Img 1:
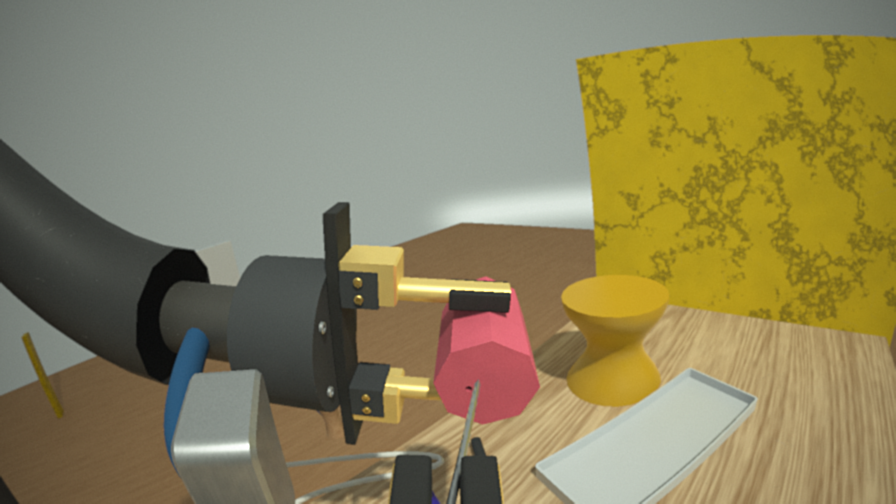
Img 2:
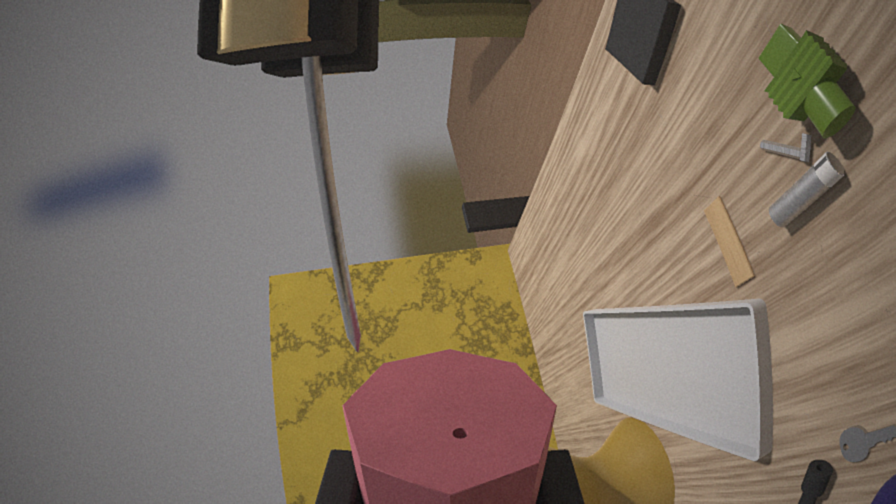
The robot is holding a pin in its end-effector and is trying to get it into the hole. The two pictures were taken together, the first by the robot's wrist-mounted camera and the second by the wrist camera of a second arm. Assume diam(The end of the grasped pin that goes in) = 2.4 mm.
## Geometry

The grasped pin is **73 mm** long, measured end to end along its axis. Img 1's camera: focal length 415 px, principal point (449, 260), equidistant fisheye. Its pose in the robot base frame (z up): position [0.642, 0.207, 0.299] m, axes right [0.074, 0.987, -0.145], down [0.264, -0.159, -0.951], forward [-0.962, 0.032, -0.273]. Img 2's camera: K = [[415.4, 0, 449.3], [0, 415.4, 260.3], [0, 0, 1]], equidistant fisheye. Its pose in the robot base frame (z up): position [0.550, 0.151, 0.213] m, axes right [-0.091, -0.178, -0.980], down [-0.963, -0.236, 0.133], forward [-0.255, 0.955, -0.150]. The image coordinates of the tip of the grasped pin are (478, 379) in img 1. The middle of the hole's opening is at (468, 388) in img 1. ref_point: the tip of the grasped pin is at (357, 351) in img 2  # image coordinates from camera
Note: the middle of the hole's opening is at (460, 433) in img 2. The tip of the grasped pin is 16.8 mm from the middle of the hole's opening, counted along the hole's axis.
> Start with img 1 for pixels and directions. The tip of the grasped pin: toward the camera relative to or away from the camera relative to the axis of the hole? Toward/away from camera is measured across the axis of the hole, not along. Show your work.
Img 1: tip at (478, 379), hole at (468, 388)
Img 2: tip at (357, 351), hole at (460, 433)
Let g be the gap along the axis, d the offset away from img 1's camera, and s the offset to the right in img 1
s ≈ 3.7 mm
In img 1 it looks -3.4 mm out along the axis: 0.62 g + 0.79 d - 0.01 s = -3.4
In img 2 it looks -17.6 mm across the axis (right is positive): 0.99 d - 0.11 s = -17.6
Solving: g = 16.7 mm, d = -17.4 mm
So: toward
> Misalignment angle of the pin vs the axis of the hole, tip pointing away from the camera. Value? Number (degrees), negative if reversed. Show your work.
If it were straight, the pin would be seen about 37° from end-on
It's seen about 35° from end-on
Its tail end leans 37 - 35 = 2° toward the camera, so its tip points away from the camera
So: 2
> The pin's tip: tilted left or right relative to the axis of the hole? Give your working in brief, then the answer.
Tip at (478, 379)
50 mm back along its center line: (454, 486)
If it were straight, that would be at (481, 492)
The difference has a component of 26.3 px left
At about 3.97 px/mm, that's 26.3 / 3.97 = 6.6 mm
Its tail end leans asin(6.6 / 50) = 8° that way, so its tip points right
So: right
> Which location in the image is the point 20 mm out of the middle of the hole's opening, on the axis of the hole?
(468, 421)
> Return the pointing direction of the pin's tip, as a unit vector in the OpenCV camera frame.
[0.17, -0.30, 0.94]
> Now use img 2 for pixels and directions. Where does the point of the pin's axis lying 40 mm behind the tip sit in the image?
(316, 107)
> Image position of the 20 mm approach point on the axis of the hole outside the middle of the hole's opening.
(461, 344)
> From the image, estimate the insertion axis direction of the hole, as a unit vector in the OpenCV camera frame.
[0.00, 0.93, 0.36]
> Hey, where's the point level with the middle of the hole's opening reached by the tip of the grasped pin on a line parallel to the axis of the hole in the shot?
(367, 422)
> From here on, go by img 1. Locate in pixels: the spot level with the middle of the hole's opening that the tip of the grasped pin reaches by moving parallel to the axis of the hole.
(477, 353)
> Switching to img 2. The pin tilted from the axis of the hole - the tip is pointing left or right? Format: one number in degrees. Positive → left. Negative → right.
-3
